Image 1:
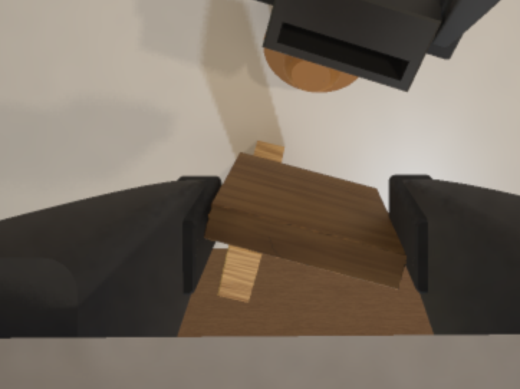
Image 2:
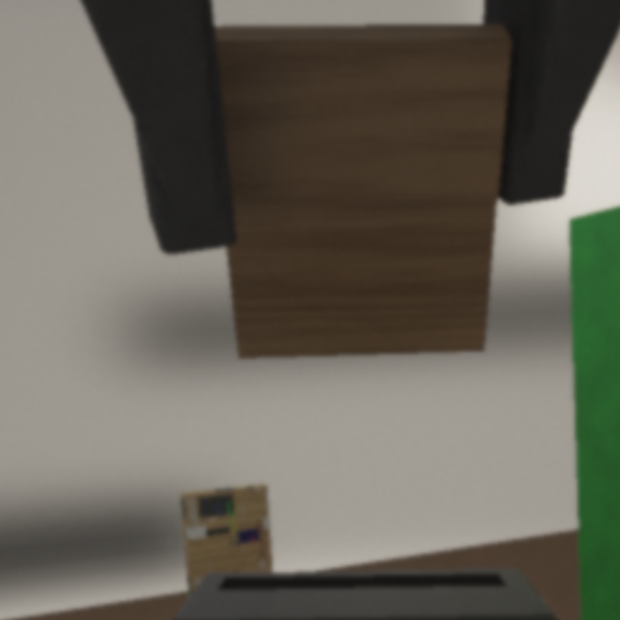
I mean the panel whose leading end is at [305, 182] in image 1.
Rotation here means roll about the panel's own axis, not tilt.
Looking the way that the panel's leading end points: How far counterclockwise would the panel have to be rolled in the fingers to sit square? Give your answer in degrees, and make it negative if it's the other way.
15.3

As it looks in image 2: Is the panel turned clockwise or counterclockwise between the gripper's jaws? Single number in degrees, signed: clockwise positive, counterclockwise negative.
15.3

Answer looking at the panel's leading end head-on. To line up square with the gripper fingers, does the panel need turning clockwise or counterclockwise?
clockwise

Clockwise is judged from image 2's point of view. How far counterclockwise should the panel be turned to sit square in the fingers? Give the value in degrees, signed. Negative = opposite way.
15.3
